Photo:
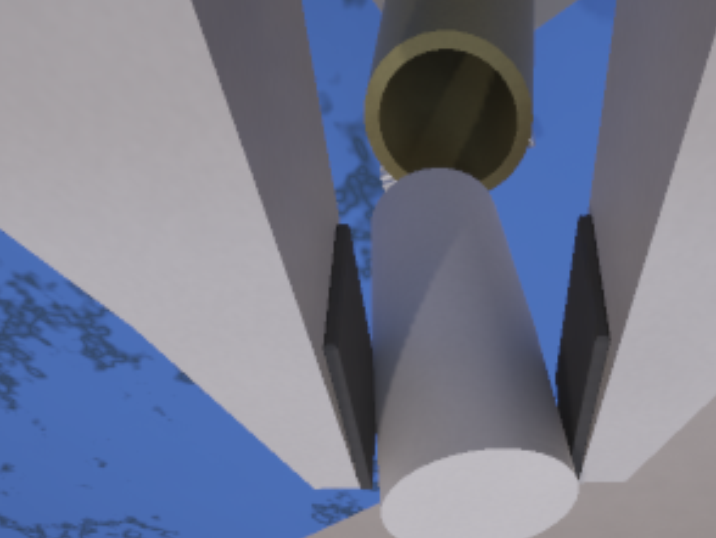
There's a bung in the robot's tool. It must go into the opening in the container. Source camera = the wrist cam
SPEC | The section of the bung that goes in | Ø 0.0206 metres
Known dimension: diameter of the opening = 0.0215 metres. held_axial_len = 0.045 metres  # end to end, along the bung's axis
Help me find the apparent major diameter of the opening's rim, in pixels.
141 px

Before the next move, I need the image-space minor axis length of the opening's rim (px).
136 px

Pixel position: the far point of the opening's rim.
x=441, y=187

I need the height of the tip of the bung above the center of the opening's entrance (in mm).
23.6 mm

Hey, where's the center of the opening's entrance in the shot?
x=447, y=124

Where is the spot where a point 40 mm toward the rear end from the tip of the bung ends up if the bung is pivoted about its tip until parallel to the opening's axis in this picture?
x=407, y=466

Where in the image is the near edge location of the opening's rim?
x=456, y=49

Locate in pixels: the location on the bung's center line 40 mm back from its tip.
x=473, y=466

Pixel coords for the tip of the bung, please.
x=434, y=227

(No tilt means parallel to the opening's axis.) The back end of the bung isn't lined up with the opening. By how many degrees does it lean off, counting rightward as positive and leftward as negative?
+11°

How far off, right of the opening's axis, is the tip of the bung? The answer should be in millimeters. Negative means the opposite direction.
-0.4

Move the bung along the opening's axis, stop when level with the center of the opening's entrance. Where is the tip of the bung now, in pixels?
x=445, y=124

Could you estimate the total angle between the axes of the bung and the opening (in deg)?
11°
